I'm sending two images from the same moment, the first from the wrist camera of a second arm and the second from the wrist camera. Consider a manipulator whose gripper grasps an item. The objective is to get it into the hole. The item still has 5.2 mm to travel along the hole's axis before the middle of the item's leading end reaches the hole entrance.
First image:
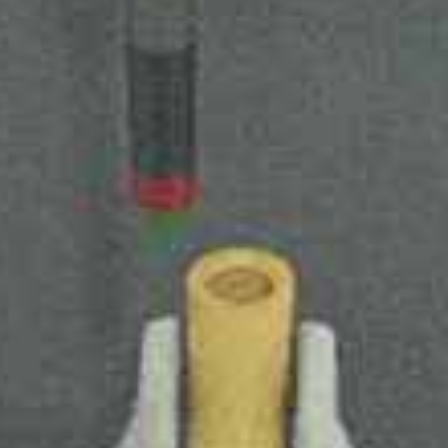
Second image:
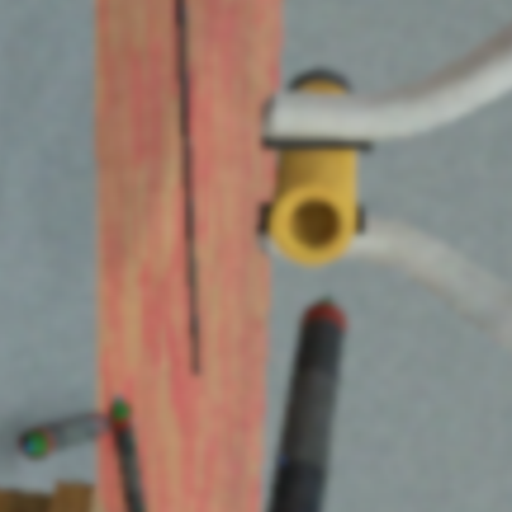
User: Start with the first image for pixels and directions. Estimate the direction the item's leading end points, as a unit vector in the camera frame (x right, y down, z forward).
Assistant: [-0.01, 0.75, 0.66]

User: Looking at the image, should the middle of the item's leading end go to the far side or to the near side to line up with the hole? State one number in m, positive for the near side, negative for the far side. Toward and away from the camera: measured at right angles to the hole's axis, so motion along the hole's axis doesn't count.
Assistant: -0.0028

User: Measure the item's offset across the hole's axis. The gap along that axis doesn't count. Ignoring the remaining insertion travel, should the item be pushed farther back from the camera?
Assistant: Yes.

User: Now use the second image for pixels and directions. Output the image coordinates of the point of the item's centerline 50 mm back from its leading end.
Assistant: (301, 468)

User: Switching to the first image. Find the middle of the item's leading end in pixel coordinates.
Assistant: (163, 261)

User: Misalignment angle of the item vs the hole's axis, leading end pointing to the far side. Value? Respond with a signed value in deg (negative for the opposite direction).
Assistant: -3.2

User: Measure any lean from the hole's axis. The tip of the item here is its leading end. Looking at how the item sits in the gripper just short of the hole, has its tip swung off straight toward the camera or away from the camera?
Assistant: Its tip has swung 3.2° toward the camera.

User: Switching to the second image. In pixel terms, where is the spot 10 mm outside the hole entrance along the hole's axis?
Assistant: (311, 255)

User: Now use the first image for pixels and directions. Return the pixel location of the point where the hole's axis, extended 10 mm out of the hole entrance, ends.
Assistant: (242, 216)

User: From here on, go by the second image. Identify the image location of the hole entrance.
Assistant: (312, 226)

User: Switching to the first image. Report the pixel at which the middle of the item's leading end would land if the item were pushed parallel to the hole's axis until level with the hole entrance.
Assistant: (164, 293)

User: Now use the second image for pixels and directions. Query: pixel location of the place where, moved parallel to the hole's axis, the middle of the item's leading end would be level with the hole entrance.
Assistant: (328, 281)

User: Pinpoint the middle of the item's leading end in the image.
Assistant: (327, 296)

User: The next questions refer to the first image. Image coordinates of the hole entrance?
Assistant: (240, 280)

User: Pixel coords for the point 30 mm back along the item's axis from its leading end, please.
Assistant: (161, 32)

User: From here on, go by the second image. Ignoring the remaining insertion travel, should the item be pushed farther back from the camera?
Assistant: No.
